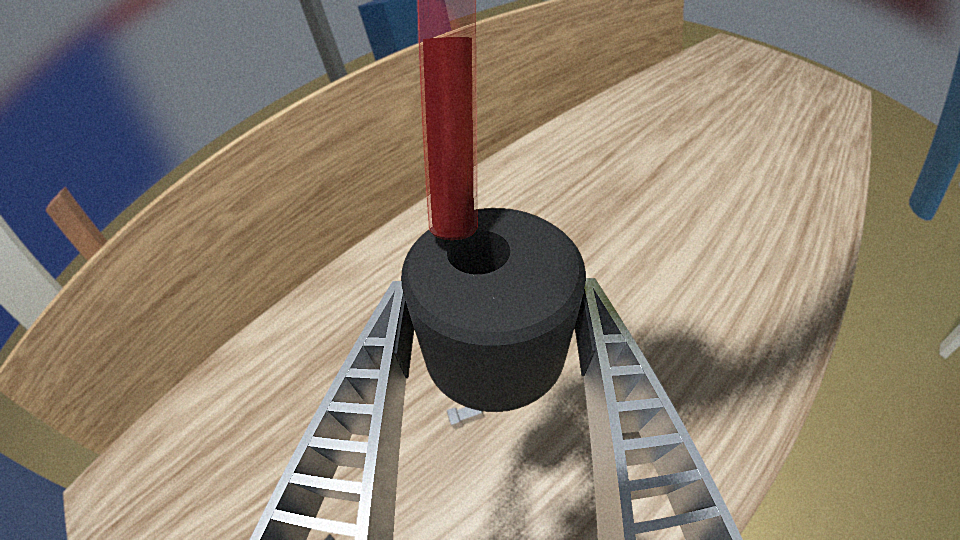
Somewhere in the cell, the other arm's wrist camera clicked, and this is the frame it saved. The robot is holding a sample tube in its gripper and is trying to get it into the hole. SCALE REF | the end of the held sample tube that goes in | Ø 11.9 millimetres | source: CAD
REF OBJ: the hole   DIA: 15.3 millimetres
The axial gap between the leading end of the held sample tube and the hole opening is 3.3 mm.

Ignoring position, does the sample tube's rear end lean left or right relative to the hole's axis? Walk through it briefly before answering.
Tip at (453, 230)
50 mm back along its center line: (446, 14)
If it were straight, that would be at (430, 16)
The difference has a component of 15.1 px right
At about 5.31 px/mm, that's 15.1 / 5.31 = 2.8 mm
Its rear end leans asin(2.8 / 50) = 3° that way, so its tip points left
Answer: right
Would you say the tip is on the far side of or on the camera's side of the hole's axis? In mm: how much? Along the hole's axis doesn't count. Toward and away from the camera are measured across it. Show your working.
Tip at (453, 230), hole at (478, 251)
Gap along the axis ≈ 3.3 mm
Pushed straight in, it lands at (454, 240)
Its miss has a component of 13.0 px away from the camera
Scale that way ≈ 2.79 px/mm
Offset = 13.0 / 2.79 = 4.7 mm
Answer: far side, 4.7 mm
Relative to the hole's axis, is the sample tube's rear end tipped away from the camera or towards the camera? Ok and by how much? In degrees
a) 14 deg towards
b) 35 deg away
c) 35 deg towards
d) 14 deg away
d
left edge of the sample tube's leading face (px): (431, 231)
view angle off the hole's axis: 46 deg
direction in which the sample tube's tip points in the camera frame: [0.01, 0.85, 0.53]
